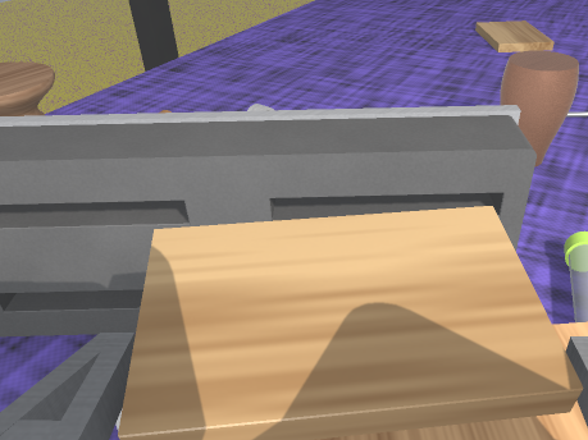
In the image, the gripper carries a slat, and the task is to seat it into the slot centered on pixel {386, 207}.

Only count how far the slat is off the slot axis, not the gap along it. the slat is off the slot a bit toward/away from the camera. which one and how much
toward, 22.0 mm
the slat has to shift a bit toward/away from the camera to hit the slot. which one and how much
away, 22.0 mm
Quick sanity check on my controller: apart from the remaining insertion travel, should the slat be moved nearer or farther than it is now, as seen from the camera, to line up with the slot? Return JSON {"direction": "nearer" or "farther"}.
{"direction": "farther"}
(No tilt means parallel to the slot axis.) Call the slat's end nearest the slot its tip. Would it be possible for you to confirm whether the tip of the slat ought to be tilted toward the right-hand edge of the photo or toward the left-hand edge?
It ought to be tilted toward the right-hand edge.
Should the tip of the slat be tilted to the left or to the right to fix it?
The tip should be tilted to the right.
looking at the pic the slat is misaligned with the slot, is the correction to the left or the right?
to the right
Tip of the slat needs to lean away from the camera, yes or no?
Yes
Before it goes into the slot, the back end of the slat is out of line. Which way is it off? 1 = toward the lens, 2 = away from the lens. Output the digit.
2
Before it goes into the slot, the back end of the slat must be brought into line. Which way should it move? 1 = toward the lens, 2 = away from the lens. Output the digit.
1
